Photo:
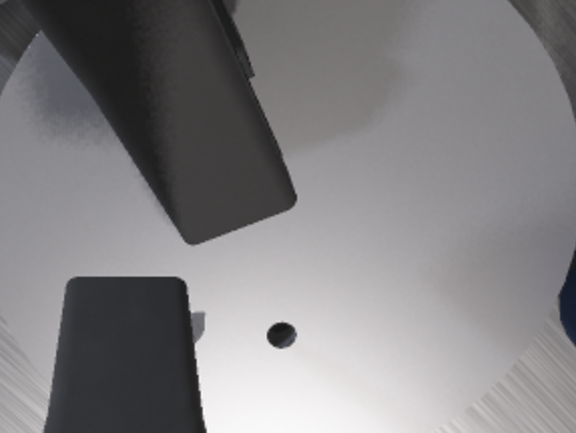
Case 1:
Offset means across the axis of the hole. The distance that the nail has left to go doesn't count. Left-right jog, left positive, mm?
-12 mm
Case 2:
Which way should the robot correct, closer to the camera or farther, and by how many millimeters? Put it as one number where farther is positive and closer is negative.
+11 mm
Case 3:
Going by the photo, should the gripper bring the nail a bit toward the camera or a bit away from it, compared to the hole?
A bit away from the camera, 11 mm.
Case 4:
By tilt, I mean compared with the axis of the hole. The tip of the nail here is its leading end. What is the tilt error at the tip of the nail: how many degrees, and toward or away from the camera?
11° away from the camera
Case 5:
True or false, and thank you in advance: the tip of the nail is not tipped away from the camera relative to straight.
False
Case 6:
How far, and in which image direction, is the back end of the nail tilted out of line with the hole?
18° to the left
